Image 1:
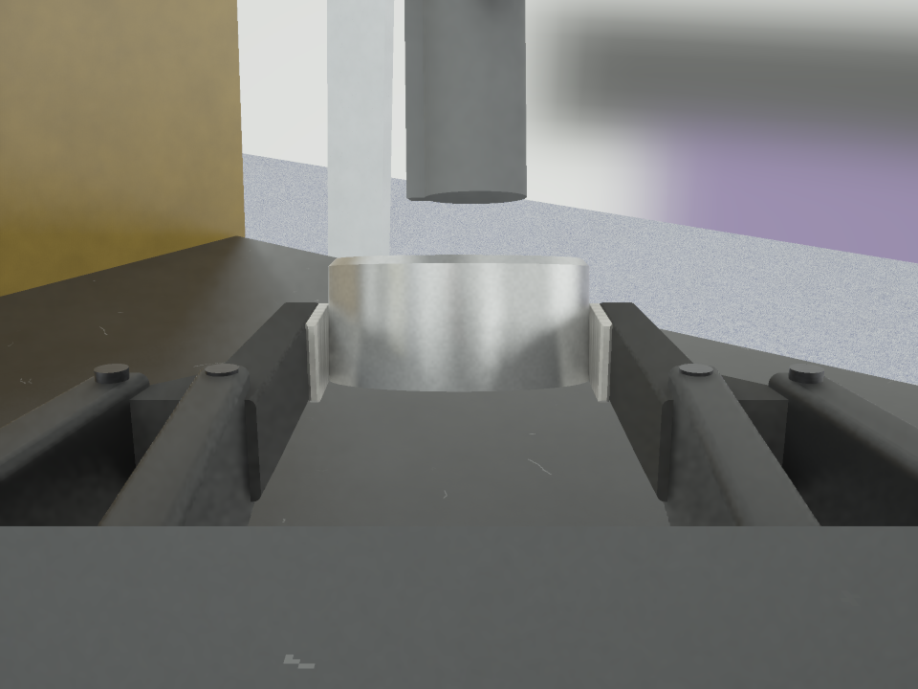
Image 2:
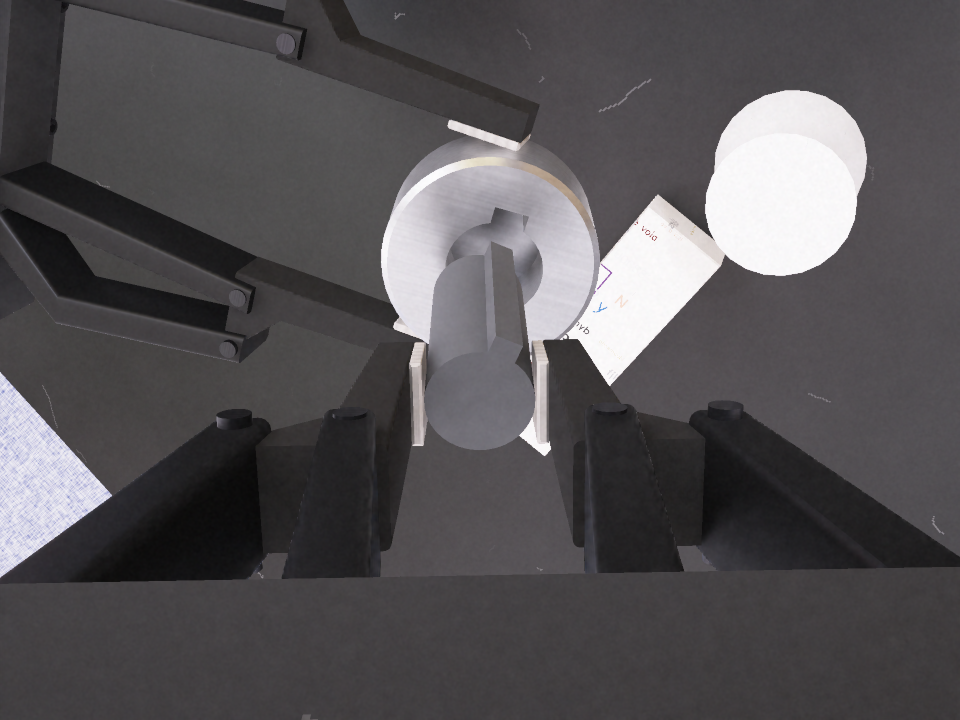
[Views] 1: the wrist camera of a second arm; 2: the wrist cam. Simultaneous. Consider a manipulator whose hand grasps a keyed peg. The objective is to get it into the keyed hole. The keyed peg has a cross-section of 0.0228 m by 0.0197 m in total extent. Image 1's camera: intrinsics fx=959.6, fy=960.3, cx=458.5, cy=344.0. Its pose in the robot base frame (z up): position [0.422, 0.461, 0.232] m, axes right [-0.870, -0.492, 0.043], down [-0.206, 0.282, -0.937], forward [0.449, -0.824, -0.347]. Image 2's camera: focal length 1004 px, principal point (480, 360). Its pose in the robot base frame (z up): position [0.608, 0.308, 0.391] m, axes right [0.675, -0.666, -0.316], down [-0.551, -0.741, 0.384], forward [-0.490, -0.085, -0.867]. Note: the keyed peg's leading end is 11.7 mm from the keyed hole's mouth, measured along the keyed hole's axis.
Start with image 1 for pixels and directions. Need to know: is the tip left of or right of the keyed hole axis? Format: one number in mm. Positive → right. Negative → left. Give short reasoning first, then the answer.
Tip at (475, 197), keyed hole at (461, 259)
Gap along the axis ≈ 11.7 mm
Pushed straight in, it lands at (475, 258)
Its miss has a component of 14.5 px right
Scale that way ≈ 5.16 px/mm
Offset = 14.5 / 5.16 = 2.8 mm
Final answer: 2.8
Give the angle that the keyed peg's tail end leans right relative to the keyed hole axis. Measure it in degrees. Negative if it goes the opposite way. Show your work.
Tip at (475, 197)
30 mm back along its center line: (474, 40)
If it were straight, that would be at (475, 38)
The difference has a component of 1.6 px left
At about 5.25 px/mm, that's 1.6 / 5.25 = 0.3 mm
Its tail end leans asin(0.3 / 30) = 1° that way, so its tip points right
Final answer: -1
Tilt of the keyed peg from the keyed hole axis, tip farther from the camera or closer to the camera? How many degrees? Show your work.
Tip at (475, 197)
30 mm back along its center line: (474, 40)
If it were straight, that would be at (475, 38)
The difference has a component of 1.2 px farther from the camera
At about 1.37 px/mm, that's 1.2 / 1.37 = 0.9 mm
Its tail end leans asin(0.9 / 30) = 2° that way, so its tip points closer to the camera
Final answer: 2° closer
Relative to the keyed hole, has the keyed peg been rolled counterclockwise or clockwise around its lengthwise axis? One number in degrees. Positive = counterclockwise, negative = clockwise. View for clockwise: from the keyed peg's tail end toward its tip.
-7
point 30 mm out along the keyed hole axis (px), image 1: (461, 103)
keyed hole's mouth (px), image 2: (494, 269)
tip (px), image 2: (477, 297)
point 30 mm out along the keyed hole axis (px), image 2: (492, 323)
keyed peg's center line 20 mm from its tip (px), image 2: (478, 335)
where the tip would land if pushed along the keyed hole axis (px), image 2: (479, 277)
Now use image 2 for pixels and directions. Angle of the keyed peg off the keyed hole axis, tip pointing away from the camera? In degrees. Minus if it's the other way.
0
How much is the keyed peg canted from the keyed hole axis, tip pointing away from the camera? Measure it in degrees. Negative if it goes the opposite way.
0
